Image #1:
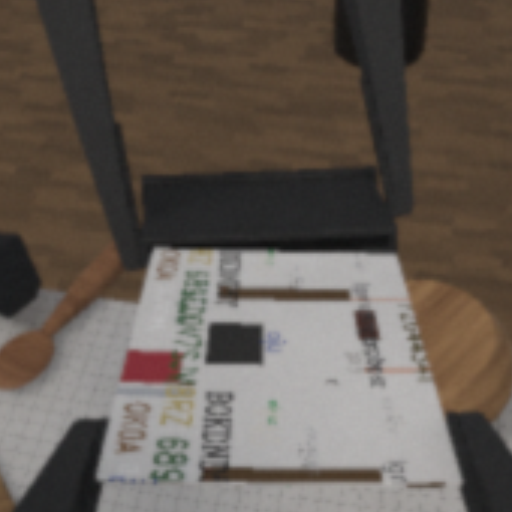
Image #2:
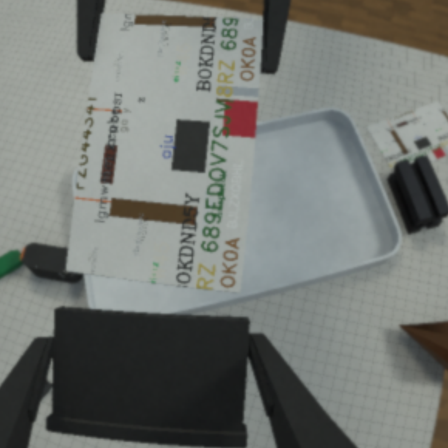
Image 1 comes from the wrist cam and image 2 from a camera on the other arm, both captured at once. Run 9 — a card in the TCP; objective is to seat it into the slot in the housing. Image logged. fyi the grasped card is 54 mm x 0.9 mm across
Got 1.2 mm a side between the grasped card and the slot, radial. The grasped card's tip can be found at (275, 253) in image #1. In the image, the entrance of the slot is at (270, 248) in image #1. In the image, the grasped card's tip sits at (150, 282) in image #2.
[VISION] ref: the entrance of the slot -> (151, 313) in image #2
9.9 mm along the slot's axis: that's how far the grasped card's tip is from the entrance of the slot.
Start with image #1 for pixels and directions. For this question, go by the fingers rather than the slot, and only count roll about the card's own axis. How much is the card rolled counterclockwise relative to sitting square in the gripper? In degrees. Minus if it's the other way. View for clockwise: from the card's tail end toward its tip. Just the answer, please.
-2.5

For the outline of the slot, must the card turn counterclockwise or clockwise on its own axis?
Counterclockwise

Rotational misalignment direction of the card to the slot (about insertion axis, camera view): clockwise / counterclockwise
clockwise

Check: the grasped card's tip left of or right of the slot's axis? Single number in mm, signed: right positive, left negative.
0.7

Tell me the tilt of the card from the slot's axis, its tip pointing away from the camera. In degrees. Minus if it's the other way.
0.9

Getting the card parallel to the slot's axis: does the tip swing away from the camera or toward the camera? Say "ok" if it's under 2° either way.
ok

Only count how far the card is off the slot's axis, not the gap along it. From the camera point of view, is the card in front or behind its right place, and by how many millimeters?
In front, 2.9 mm

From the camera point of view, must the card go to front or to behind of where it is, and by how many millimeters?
To behind, 2.9 mm
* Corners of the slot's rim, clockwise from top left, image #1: (149, 246), (390, 235), (390, 248), (149, 259)
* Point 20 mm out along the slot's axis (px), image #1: (277, 285)
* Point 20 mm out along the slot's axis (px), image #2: (154, 249)
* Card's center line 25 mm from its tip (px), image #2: (160, 200)
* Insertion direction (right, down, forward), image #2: [-0.04, 0.99, -0.15]
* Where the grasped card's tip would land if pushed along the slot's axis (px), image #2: (149, 315)
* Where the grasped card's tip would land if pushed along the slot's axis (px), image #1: (271, 236)

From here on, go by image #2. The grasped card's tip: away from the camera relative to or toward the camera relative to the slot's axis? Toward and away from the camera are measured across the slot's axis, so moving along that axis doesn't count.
Toward
